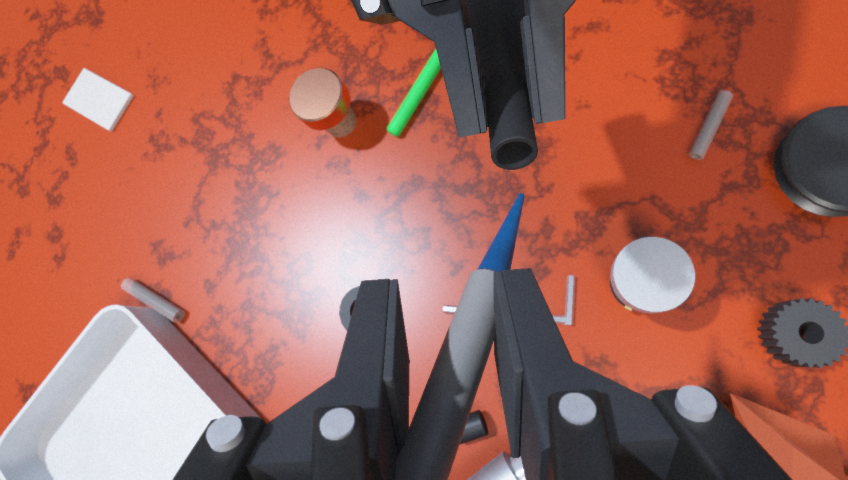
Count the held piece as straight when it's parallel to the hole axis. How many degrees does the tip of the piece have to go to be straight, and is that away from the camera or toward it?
6°, toward the camera

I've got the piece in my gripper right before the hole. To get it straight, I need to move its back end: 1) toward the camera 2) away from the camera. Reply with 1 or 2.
2

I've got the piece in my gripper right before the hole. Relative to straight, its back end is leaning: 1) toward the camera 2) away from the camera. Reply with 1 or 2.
1

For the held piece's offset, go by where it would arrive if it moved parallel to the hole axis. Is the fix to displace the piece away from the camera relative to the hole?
No

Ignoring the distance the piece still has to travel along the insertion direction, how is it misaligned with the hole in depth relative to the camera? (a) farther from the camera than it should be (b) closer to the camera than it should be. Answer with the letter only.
a

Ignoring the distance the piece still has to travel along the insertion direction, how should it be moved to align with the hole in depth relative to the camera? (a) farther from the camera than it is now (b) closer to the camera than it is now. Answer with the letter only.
b

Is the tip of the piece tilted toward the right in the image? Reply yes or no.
yes
